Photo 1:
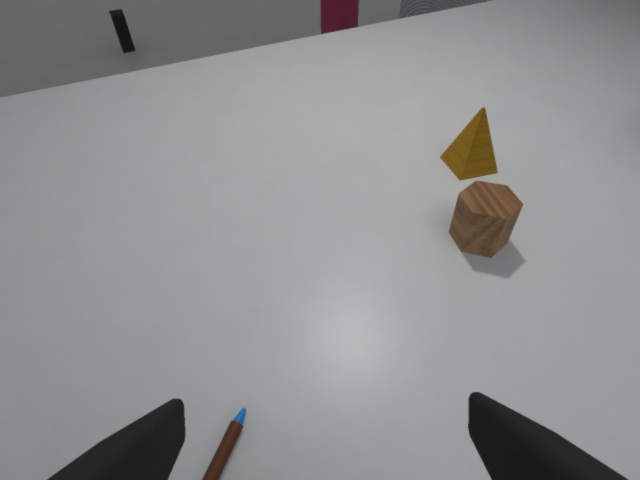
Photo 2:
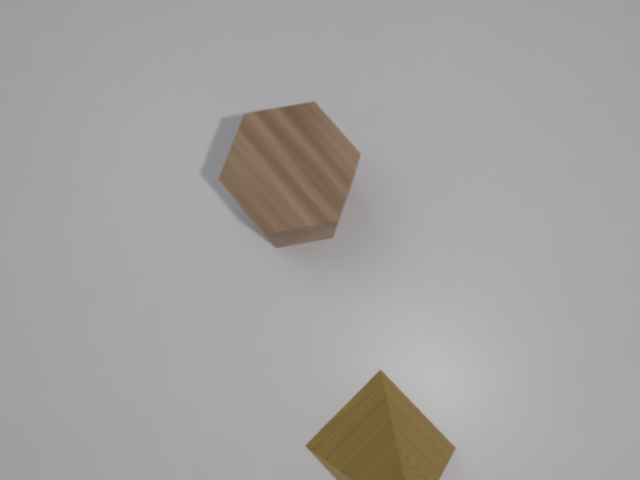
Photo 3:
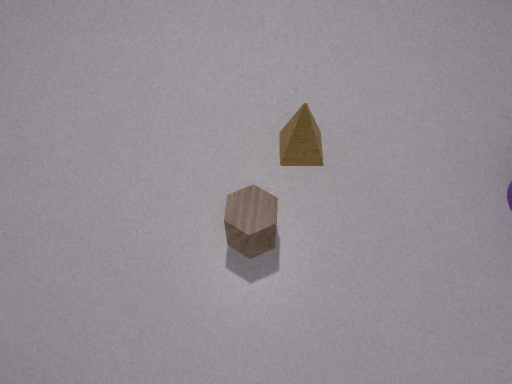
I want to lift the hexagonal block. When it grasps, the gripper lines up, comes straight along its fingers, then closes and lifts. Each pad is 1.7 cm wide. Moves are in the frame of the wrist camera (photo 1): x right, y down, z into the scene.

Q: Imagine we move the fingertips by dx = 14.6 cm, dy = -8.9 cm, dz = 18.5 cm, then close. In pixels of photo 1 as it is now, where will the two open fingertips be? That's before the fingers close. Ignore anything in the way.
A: (435, 215) and (568, 212)

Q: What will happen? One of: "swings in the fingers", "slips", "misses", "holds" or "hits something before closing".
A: holds

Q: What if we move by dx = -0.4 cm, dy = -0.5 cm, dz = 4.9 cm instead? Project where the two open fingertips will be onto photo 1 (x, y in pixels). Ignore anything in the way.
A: (208, 368) and (425, 364)

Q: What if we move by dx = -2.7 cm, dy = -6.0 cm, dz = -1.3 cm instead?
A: (96, 263) and (404, 256)

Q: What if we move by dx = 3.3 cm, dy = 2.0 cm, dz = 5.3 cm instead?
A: (283, 415) and (497, 411)
